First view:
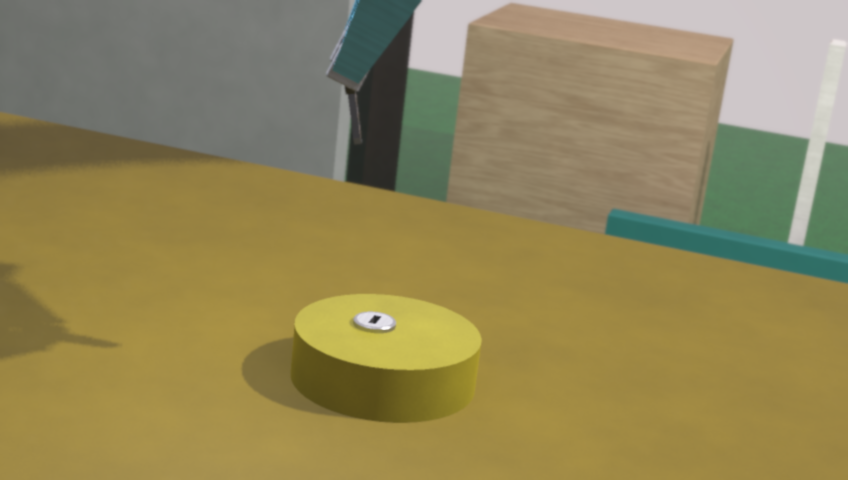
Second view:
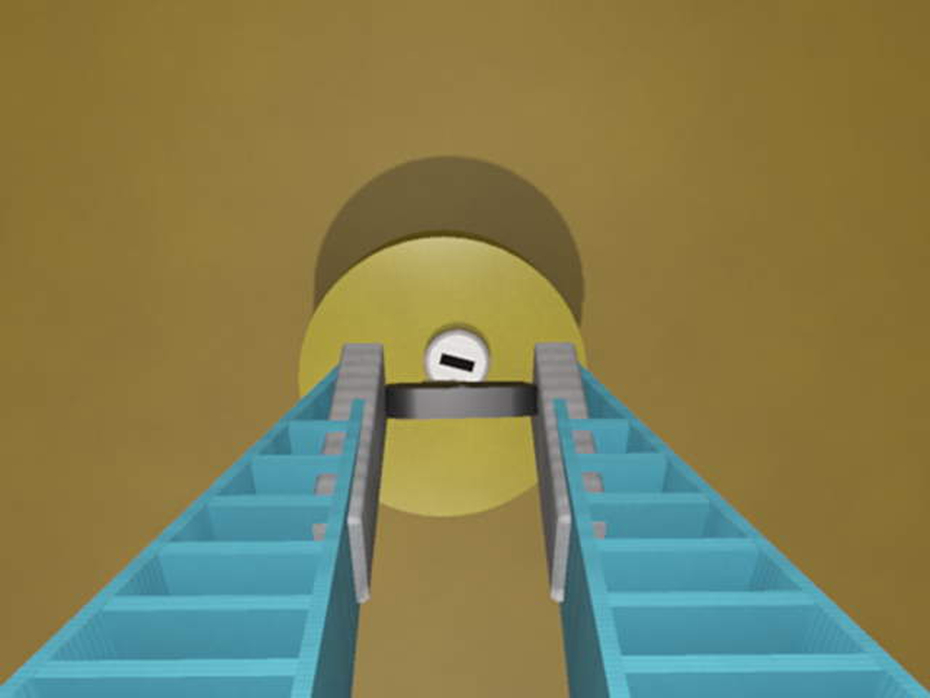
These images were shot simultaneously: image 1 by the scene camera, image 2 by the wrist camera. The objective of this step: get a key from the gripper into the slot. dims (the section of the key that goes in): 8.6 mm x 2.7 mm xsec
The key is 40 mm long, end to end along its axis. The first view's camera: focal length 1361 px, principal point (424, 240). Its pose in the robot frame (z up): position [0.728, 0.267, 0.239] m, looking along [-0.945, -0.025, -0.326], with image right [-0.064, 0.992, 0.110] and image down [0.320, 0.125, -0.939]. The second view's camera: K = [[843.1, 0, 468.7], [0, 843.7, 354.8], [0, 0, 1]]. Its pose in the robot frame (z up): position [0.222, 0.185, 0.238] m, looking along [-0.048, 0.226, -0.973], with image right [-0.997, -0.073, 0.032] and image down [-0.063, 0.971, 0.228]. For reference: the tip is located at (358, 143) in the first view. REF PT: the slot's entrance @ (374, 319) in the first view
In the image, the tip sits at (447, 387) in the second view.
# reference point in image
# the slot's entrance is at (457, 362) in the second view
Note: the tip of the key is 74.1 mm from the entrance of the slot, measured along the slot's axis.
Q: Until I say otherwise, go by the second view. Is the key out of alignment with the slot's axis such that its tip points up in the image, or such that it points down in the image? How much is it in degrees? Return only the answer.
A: down, 12°
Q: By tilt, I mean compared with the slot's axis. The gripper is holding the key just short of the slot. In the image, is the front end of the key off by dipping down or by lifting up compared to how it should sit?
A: down
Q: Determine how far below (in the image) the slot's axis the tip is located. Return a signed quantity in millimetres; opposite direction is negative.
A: -13.8
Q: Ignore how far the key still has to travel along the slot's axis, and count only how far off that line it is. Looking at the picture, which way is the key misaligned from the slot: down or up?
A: Up
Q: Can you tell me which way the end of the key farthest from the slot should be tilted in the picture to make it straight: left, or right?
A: Left
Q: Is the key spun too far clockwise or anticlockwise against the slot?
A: anticlockwise
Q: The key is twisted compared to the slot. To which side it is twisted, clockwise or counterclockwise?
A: Counterclockwise
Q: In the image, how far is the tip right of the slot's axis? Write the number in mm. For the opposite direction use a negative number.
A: -3.0
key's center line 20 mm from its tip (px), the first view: (351, 92)
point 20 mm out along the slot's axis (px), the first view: (379, 274)
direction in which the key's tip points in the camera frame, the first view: [0.11, 0.95, 0.28]
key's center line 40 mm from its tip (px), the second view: (464, 403)
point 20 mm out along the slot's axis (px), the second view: (458, 382)
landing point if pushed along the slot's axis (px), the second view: (445, 310)
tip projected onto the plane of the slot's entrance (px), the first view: (340, 319)
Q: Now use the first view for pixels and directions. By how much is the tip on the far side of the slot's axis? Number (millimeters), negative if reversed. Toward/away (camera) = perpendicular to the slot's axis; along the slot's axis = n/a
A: -3.0
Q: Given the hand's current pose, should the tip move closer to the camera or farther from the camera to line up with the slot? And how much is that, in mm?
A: farther, 3.0 mm
